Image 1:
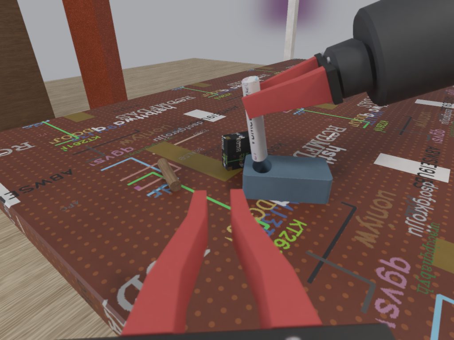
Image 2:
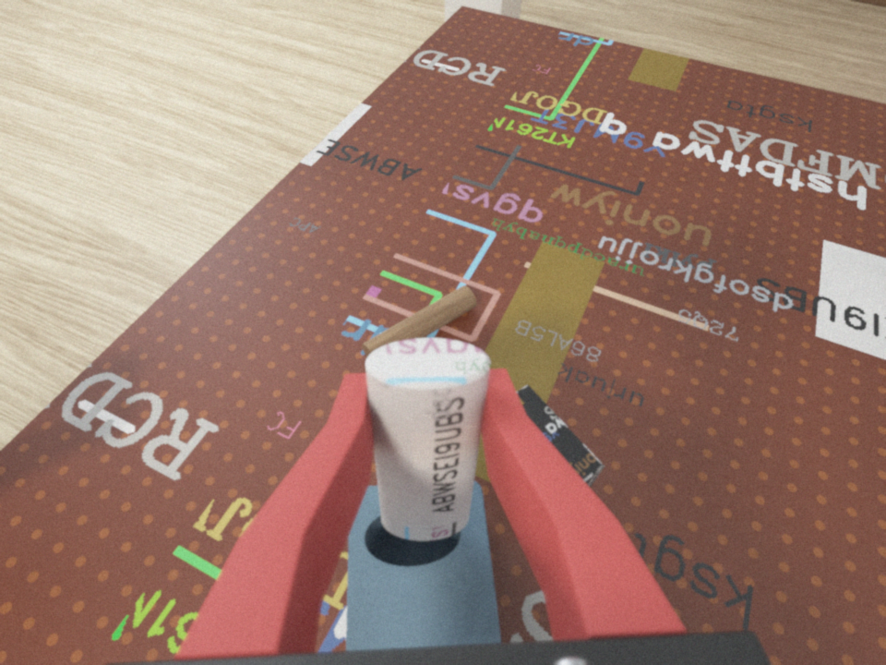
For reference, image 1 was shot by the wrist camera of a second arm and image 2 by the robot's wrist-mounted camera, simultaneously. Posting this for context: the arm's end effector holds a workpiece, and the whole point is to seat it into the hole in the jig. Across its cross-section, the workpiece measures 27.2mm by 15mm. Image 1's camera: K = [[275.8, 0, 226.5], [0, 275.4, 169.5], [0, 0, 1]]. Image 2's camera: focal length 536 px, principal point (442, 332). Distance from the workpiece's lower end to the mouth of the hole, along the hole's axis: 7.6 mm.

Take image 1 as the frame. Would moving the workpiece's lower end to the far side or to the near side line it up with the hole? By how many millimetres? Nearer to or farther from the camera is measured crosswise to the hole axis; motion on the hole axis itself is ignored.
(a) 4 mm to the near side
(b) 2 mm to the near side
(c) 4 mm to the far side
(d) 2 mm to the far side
a
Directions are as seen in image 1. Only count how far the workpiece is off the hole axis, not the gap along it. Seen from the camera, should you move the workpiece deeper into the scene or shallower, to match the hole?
Shallower
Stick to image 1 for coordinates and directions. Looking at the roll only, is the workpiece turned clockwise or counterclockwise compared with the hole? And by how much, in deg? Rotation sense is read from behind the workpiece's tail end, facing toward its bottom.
clockwise, 2 degrees
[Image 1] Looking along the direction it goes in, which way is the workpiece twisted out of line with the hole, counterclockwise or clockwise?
It's twisted 2° clockwise out of line.
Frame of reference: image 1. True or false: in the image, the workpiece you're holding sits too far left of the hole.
True
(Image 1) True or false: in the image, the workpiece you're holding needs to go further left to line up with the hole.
False
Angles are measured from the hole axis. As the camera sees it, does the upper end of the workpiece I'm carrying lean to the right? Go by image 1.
No
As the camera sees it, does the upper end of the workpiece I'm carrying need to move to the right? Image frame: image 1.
Yes
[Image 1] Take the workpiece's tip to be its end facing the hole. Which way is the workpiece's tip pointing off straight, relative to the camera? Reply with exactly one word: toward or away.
toward
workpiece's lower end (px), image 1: (259, 156)
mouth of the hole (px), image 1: (262, 165)
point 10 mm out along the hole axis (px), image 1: (262, 156)
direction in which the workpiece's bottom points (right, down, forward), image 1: [0.17, 0.89, 0.43]
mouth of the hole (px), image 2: (412, 535)
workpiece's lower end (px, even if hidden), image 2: (425, 518)
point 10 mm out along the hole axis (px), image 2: (411, 525)
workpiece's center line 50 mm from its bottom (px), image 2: (427, 424)
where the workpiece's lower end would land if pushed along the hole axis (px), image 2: (425, 525)
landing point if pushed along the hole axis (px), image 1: (259, 163)
